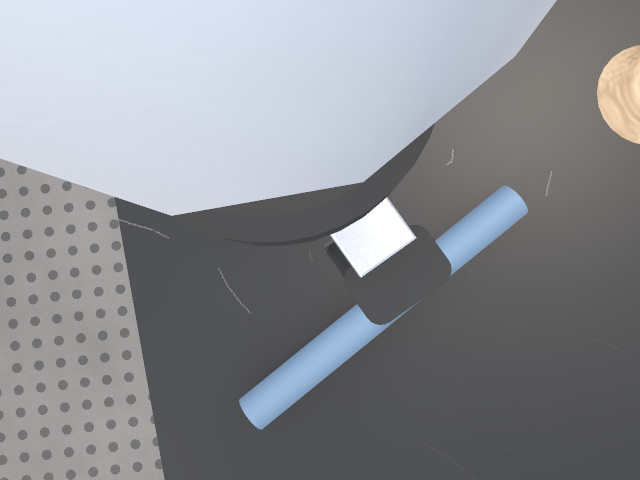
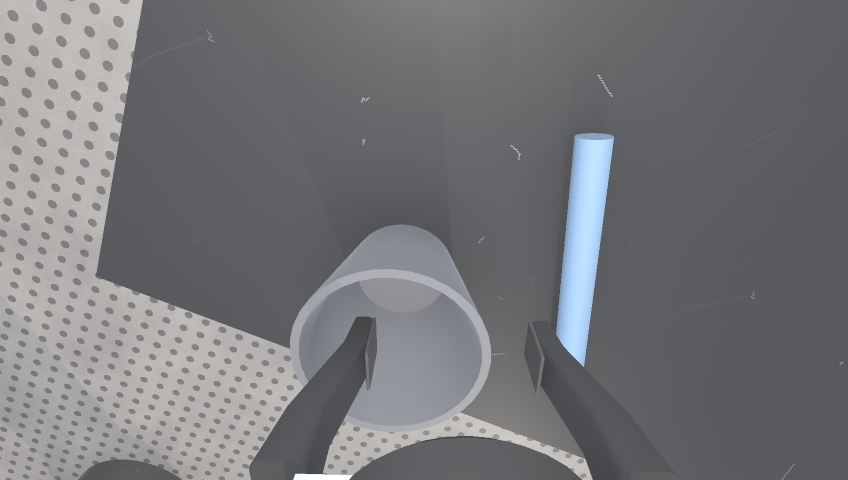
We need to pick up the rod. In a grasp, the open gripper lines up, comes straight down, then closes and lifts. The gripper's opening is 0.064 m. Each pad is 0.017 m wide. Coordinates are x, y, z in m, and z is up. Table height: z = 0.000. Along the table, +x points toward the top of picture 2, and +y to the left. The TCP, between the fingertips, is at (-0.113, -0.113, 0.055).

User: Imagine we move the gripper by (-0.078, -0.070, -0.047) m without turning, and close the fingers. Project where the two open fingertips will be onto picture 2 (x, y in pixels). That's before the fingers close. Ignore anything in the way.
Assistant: (508, 394) and (615, 397)

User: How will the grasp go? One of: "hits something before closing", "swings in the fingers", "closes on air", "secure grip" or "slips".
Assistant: secure grip
